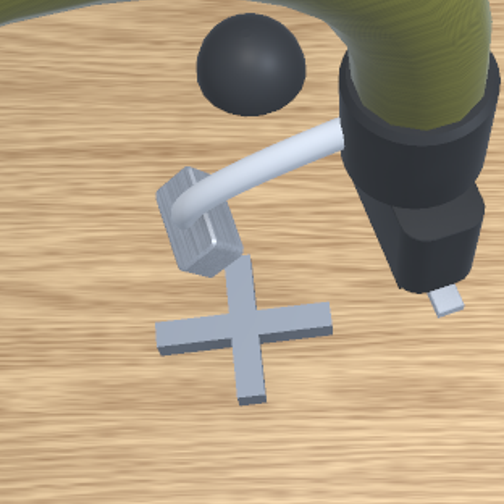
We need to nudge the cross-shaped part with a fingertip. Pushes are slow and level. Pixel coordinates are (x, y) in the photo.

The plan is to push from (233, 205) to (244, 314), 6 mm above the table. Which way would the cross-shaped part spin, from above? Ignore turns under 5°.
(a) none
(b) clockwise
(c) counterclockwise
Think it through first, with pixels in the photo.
In the photo, it goes mostly down.
The center of mass is at (244, 328).
The push's line passes through the center of mass.
Pushing down, through the center of mass, slides it with almost no turn.
Answer: a
